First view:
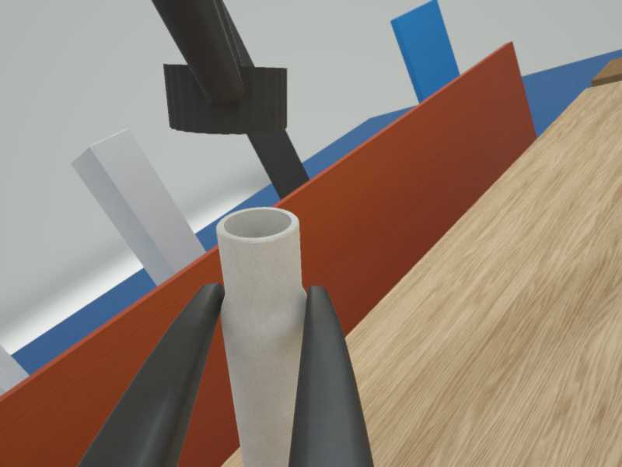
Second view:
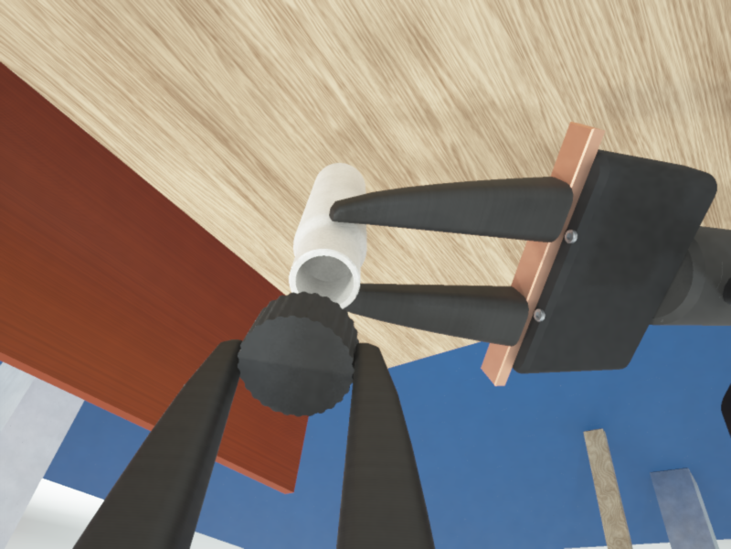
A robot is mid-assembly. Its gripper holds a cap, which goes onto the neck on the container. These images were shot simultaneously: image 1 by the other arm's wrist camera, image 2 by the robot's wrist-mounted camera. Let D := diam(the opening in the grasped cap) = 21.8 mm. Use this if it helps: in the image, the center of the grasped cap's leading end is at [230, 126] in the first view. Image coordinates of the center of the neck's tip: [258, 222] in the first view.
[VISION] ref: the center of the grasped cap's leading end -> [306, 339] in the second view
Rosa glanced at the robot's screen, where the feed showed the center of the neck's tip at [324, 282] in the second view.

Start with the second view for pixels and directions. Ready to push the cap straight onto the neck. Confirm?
Not yet. Tilt the cap's rear end 5° right and 2° to the far side, pivoting on its leading end. Shift the cap 2 mm right and 5 mm to the near side. Then push it straight on.
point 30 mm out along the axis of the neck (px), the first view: [246, 98]
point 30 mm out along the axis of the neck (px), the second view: [315, 338]
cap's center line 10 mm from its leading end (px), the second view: [298, 361]
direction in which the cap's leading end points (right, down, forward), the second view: [0.05, -0.37, 0.93]
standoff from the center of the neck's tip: 24 mm
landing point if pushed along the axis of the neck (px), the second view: [314, 296]
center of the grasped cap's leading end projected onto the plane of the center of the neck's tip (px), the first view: [240, 218]

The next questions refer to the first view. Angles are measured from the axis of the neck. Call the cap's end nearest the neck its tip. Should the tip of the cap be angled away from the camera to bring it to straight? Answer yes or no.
yes

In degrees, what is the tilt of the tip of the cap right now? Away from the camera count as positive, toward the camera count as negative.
-4°
